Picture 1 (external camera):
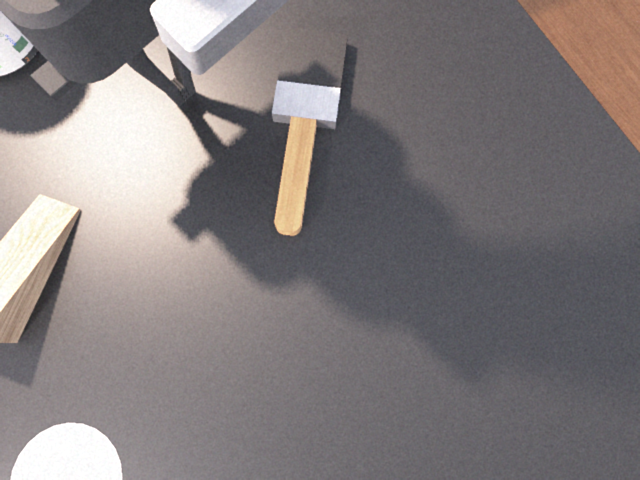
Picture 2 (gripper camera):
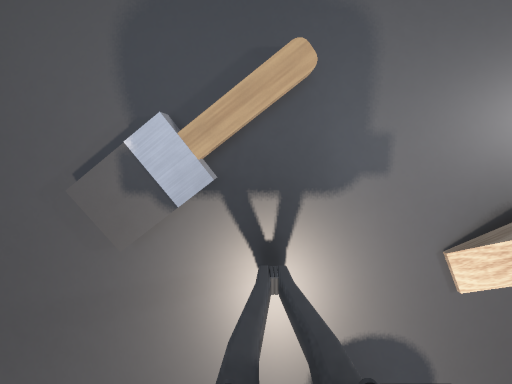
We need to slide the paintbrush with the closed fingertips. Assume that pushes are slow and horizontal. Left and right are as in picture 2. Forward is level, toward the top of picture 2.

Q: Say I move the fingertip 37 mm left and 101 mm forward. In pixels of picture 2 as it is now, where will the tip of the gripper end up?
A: [207, 102]

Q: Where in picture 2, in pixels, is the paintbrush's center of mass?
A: [180, 154]

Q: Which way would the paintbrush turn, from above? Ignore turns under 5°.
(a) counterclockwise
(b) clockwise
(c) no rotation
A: a
